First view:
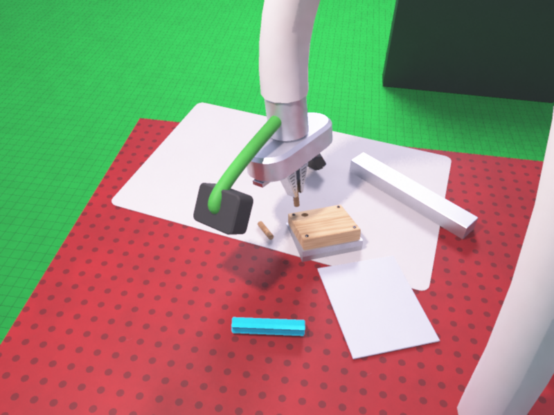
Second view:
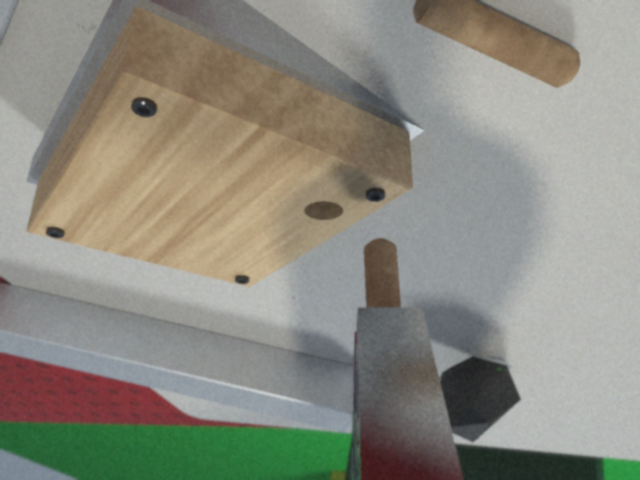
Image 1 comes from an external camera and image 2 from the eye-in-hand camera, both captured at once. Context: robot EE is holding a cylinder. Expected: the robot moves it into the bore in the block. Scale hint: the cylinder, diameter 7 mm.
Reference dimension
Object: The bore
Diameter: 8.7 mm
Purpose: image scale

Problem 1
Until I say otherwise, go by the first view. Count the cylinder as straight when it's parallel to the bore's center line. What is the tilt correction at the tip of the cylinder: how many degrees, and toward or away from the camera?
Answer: 5° toward the camera
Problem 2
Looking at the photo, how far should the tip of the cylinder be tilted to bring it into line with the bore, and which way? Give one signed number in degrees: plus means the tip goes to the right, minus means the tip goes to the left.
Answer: -4°
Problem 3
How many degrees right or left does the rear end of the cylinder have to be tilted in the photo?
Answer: 4° right.
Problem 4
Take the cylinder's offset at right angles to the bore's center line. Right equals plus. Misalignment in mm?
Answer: -9.4 mm
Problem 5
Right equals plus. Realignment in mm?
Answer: 9.4 mm
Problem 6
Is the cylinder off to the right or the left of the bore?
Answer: It's off to the left.
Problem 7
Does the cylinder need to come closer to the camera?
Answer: Yes.
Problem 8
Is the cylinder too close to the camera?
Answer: No.
